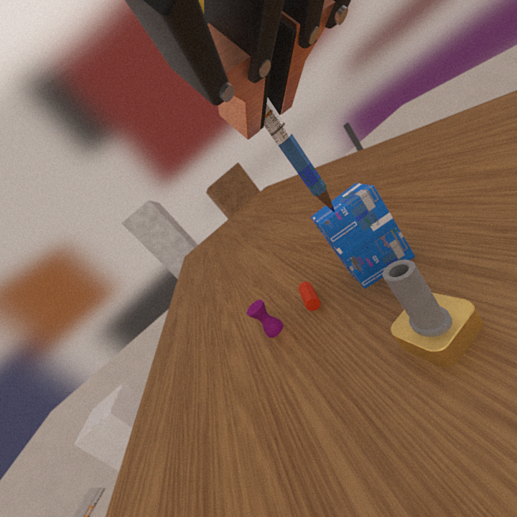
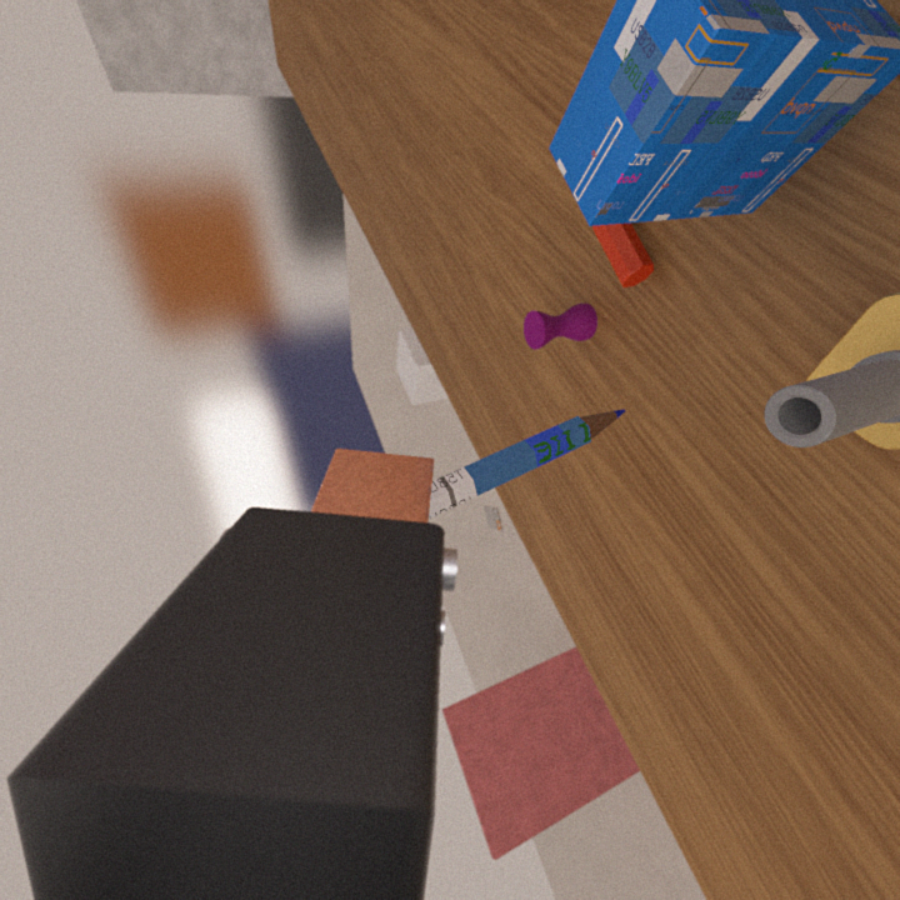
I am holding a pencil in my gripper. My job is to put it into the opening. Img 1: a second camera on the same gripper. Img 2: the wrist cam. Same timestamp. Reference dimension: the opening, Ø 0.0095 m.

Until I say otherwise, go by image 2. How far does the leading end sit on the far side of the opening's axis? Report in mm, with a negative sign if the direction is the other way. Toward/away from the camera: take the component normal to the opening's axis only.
9.9
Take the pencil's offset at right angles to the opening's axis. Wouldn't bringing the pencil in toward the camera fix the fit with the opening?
Yes
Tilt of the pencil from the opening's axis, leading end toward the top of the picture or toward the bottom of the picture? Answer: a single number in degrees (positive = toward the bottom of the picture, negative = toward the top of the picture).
-8
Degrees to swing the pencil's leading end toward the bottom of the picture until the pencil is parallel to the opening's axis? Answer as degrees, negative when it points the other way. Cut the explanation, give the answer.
8
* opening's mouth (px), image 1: (397, 269)
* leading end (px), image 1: (334, 211)
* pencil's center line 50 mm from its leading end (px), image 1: (276, 127)
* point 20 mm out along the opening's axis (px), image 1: (379, 240)
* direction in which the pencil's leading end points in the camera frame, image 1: [0.64, 0.65, 0.41]
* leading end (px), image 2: (624, 410)
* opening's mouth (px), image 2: (796, 417)
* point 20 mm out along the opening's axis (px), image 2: (740, 435)
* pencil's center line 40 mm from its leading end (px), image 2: (484, 475)
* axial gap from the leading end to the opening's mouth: 40.4 mm
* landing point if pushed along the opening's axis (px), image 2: (740, 380)
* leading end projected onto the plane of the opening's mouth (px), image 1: (371, 267)
